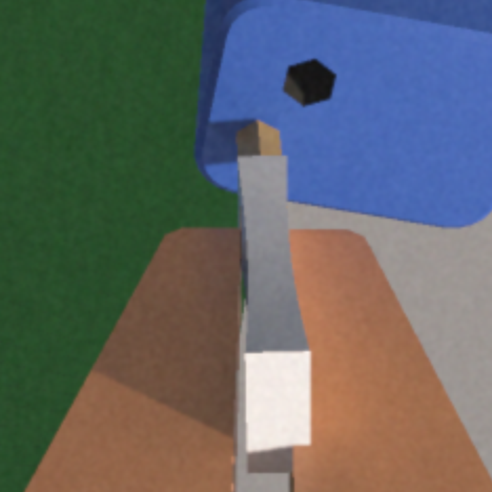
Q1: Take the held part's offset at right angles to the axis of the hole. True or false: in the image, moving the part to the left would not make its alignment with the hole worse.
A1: False
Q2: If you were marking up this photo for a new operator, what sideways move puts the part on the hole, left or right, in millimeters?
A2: Right, 4.0 mm
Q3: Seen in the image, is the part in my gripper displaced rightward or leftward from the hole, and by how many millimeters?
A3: Leftward, 4.0 mm
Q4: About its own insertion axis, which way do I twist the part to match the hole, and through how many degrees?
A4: Clockwise, through 12 degrees.
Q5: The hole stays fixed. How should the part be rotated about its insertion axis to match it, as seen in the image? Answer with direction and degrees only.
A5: clockwise 12 degrees
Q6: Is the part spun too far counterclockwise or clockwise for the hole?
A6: Counterclockwise
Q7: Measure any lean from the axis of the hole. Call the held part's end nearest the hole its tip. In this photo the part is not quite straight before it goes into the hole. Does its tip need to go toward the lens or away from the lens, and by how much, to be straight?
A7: Toward the lens, 12°
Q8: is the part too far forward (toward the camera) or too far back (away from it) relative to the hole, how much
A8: too far back, 4.9 mm
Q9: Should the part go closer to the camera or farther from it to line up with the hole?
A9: Closer
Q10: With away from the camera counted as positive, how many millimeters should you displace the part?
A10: -4.9 mm
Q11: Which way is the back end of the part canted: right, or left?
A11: It's canted right.
